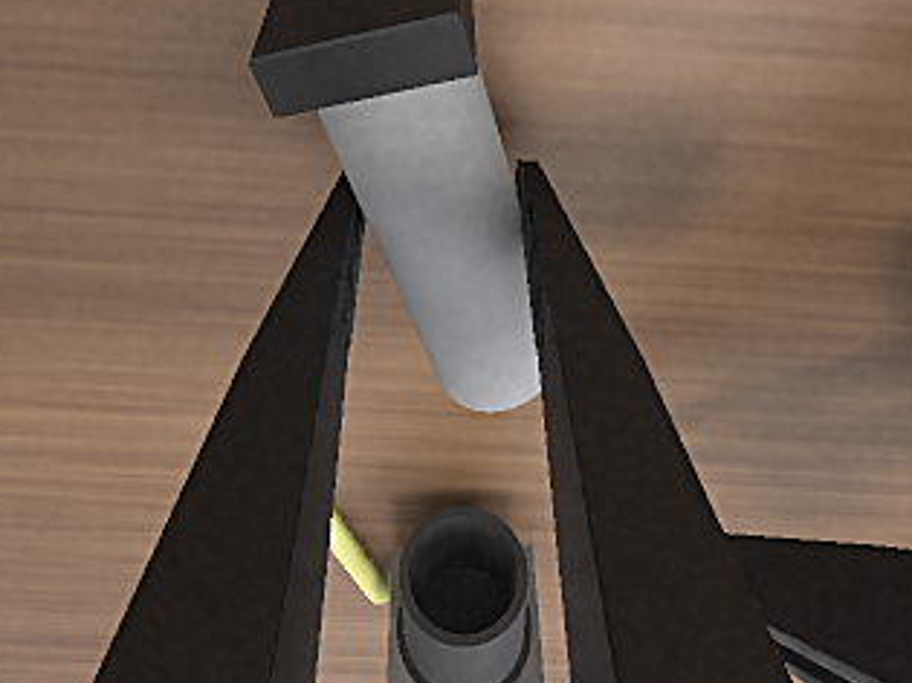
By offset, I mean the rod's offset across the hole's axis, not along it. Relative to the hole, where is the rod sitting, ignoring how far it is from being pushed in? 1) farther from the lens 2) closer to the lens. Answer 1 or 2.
1
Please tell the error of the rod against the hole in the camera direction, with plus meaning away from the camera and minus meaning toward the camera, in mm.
+4.8 mm
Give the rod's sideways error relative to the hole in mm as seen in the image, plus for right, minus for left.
+6.7 mm
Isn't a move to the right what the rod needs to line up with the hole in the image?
No
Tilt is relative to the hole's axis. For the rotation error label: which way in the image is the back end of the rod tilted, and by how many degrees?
Left, 13.6°
